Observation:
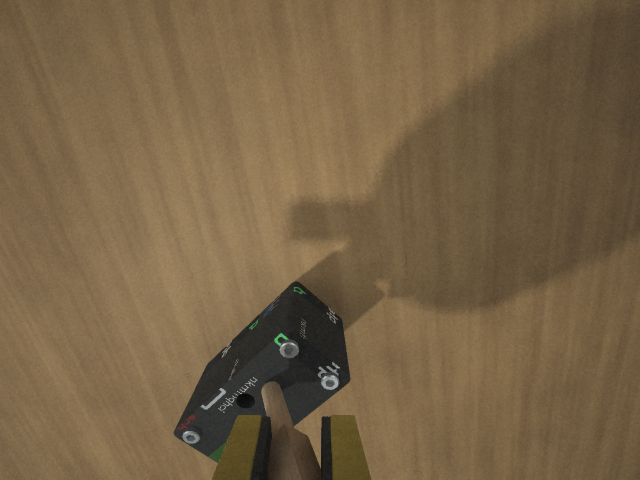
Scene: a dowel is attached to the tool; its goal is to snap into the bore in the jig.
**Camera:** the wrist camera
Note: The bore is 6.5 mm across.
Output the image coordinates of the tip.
x=270, y=390
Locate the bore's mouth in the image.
x=245, y=401
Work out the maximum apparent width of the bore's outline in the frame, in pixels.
20
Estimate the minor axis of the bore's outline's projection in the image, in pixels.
15
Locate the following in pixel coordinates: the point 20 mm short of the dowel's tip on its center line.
x=284, y=436
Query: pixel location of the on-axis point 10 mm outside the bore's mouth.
x=237, y=427
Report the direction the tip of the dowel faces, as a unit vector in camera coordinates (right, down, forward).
[-0.32, -0.15, 0.94]
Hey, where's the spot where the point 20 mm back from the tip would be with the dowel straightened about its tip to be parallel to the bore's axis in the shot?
x=259, y=449
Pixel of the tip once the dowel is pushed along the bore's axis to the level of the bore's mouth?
x=271, y=387
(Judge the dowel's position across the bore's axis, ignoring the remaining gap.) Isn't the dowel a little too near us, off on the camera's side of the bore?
Yes
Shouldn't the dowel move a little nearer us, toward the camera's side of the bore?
No
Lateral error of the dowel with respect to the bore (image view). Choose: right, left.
Right
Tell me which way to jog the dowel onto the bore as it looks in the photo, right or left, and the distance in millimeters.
Left, 7 millimeters
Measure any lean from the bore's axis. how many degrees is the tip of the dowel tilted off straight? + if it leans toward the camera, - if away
-14.1°
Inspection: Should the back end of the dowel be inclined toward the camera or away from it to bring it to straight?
The back end should be inclined 14.1° away from the camera.
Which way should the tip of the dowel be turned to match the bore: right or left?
Right
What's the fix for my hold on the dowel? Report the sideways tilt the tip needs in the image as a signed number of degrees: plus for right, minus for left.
15.6°
